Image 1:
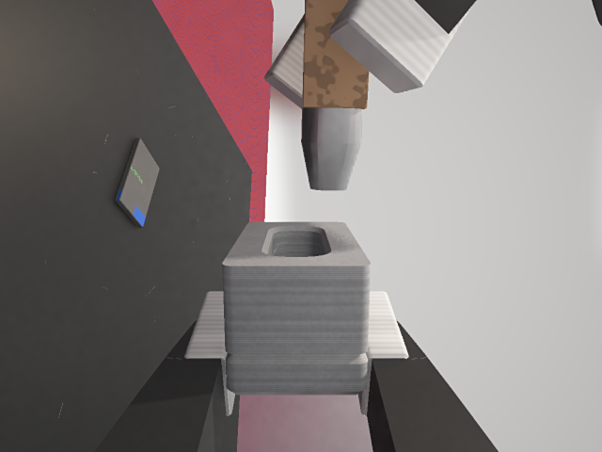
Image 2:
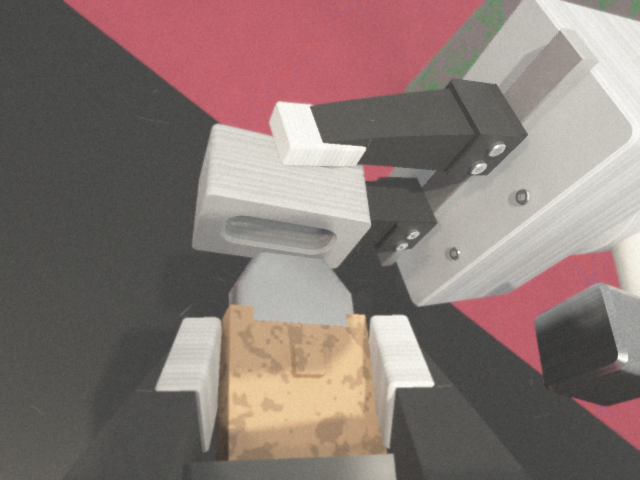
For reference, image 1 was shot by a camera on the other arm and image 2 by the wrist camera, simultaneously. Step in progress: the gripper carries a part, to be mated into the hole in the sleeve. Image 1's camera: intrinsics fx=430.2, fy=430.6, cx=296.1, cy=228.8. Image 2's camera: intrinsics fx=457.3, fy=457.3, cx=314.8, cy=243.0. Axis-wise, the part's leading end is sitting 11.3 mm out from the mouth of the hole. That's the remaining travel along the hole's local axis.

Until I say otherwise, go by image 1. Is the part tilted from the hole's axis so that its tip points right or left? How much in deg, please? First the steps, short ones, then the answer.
Tip at (326, 184)
30 mm back along its center line: (332, 25)
If it were straight, that would be at (328, 26)
The difference has a component of 3.7 px right
At about 5.3 px/mm, that's 3.7 / 5.3 = 0.7 mm
Its back end leans asin(0.7 / 30) = 1° that way, so its tip points left
Final answer: Left, 1°

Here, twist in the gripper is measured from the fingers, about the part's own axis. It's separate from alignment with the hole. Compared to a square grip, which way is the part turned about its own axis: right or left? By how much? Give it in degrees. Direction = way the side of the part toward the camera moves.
Left, 20°

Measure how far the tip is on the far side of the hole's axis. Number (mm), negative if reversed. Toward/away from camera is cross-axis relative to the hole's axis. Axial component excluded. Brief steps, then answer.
Image 1: tip at (326, 184), hole at (296, 238)
Image 2: tip at (289, 263), hole at (280, 236)
Let g be the gap along the axis, d the offset away from image 1's camera, and s the offset to the right in image 1
s ≈ 6.1 mm
In image 1 it looks 11.0 mm out along the axis: 0.98 g + 0.21 d - 0.01 s = 11.0
In image 2 it looks 2.1 mm across the axis (right is positive): -0.94 d + 0.33 s = 2.1
Solving: g = 11.3 mm, d = -0.1 mm
Final answer: -0.1

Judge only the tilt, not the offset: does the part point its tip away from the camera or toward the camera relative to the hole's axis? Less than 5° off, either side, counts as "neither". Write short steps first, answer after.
If it were straight, the part would be seen about 85° from end-on
It's seen about 83° from end-on
Its back end leans 85 - 83 = 2° toward the camera, so its tip points away from the camera
Final answer: neither
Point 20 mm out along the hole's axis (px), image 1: (296, 141)
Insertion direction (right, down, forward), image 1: [0.00, 0.98, 0.19]
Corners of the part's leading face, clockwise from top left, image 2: (256, 251), (329, 260), (319, 274), (248, 266)
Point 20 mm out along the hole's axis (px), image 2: (280, 307)
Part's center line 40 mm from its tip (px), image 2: (301, 447)
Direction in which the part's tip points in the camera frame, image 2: [-0.09, -0.84, 0.54]
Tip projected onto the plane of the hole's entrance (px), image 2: (288, 223)
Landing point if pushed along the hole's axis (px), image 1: (325, 239)

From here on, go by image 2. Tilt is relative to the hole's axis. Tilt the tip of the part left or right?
Right
